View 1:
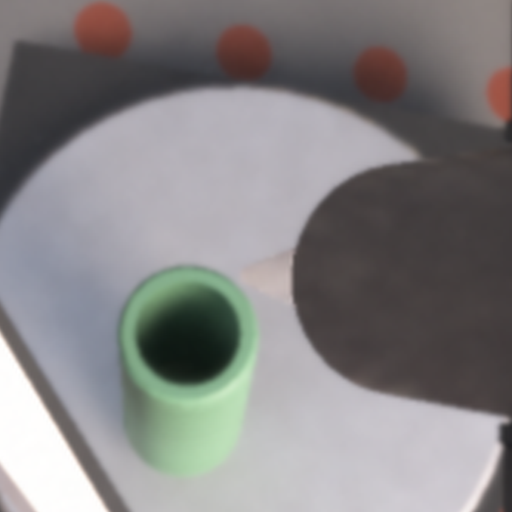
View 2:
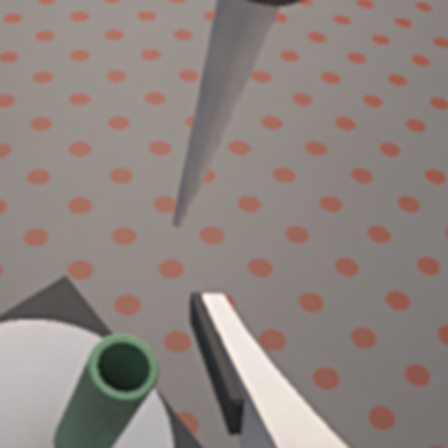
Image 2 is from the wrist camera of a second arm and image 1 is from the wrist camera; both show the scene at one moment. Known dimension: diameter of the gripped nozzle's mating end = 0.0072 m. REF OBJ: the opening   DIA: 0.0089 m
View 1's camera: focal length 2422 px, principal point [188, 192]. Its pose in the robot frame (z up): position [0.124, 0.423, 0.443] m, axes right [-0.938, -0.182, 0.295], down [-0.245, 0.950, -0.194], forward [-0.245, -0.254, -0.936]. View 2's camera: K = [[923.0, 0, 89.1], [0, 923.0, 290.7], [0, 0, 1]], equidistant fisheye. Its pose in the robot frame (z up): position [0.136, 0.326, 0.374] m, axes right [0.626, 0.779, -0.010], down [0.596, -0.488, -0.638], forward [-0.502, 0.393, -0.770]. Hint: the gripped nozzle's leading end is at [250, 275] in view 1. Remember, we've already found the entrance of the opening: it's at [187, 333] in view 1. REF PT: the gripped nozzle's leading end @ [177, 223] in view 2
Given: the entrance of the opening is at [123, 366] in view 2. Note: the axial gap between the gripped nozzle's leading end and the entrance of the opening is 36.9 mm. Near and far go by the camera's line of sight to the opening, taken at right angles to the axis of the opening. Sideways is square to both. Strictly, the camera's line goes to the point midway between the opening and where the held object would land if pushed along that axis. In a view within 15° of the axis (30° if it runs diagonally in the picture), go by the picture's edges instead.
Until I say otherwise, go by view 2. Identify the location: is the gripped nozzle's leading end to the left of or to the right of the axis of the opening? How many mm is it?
left, 2.7 mm
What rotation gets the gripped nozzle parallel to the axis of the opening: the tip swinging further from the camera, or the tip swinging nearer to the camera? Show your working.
If it were straight, the gripped nozzle would be seen about 34° from end-on
It's seen about 50° from end-on
Its back end leans 50 - 34 = 16° further from the camera, so its tip points nearer to the camera
Answer: further
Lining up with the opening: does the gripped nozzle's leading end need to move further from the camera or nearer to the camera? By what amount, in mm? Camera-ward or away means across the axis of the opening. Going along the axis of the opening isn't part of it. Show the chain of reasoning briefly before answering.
Tip at [177, 223], opening at [123, 366]
Gap along the axis ≈ 36.9 mm
Pushed straight in, it lands at [120, 337]
Its miss has a component of 24.3 px further from the camera
Scale that way ≈ 5.56 px/mm
Offset = 24.3 / 5.56 = 4.4 mm
Answer: nearer, 4.4 mm
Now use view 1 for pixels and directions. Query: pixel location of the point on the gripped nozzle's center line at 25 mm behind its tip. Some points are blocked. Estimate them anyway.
[347, 277]
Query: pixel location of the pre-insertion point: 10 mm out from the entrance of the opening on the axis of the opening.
[189, 308]
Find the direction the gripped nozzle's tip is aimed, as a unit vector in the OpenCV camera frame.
[-0.20, 0.03, 0.98]
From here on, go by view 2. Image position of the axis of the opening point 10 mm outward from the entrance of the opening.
[137, 342]
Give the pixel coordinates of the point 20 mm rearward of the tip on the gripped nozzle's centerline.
[218, 97]
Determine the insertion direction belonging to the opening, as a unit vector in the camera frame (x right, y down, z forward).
[-0.17, 0.44, 0.88]
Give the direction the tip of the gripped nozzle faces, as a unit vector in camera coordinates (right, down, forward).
[-0.17, 0.68, 0.71]
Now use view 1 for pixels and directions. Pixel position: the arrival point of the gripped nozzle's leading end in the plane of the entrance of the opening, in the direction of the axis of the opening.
[233, 375]
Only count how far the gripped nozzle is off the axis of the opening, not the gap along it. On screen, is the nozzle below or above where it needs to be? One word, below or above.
below
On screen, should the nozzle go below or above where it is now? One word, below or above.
above
